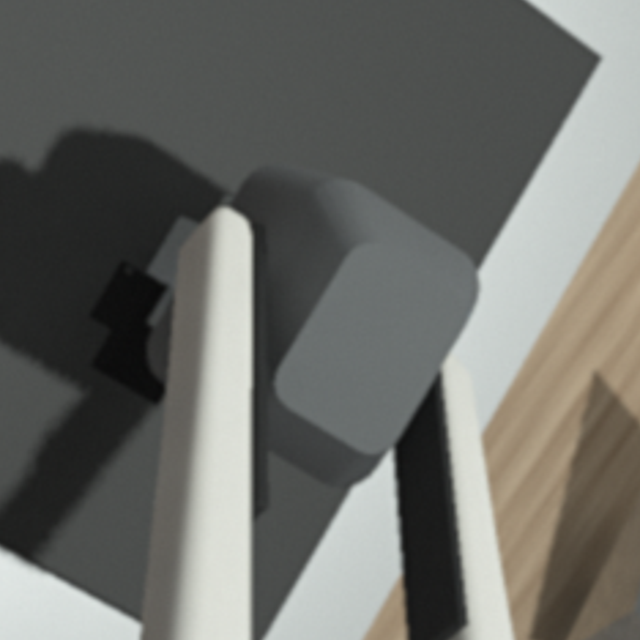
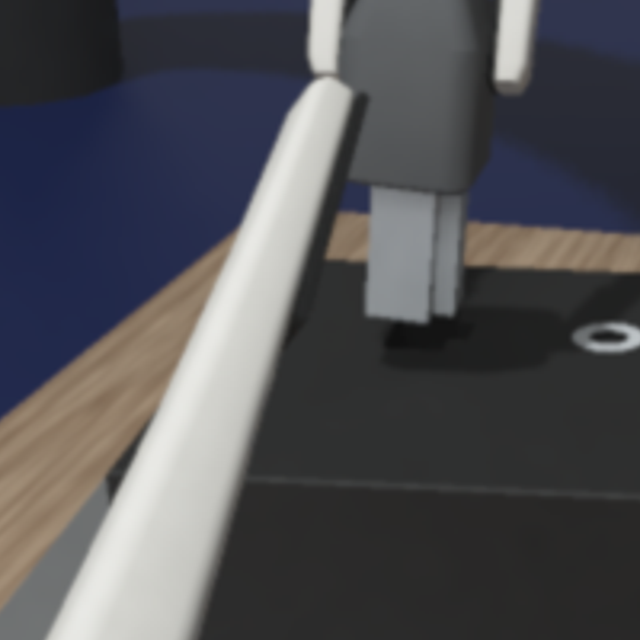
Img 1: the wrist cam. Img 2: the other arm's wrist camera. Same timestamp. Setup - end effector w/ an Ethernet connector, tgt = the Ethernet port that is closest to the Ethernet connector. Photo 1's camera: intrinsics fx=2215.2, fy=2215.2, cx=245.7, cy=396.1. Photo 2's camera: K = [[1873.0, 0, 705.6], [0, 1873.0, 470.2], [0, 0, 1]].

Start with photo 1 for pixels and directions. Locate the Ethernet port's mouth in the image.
(161, 322)
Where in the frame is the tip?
(220, 280)
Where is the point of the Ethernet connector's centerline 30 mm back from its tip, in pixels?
(342, 335)
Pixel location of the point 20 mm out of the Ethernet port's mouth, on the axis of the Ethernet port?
(256, 363)
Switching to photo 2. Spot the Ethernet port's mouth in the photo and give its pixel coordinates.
(422, 329)
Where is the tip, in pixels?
(407, 303)
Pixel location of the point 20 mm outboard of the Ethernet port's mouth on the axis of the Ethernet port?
(414, 156)
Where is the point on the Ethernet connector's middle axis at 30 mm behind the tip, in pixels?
(423, 27)
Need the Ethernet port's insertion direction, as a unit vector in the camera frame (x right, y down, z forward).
[-0.02, 0.90, 0.44]
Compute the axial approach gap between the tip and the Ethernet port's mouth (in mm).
5.0 mm
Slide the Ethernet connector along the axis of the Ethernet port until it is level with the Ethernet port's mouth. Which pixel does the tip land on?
(409, 345)
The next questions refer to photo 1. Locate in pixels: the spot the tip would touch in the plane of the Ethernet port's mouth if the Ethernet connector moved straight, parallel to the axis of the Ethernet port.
(197, 272)
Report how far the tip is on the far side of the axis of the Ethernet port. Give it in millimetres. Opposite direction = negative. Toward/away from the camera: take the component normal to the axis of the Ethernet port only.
1.3
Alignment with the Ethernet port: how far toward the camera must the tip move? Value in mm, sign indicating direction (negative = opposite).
1.3
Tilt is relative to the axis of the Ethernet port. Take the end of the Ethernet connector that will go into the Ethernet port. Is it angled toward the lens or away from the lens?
Away from the lens
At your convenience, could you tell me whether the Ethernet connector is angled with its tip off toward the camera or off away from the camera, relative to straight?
Away
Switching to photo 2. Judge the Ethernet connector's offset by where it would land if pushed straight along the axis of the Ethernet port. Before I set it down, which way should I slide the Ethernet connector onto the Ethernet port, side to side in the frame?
Right
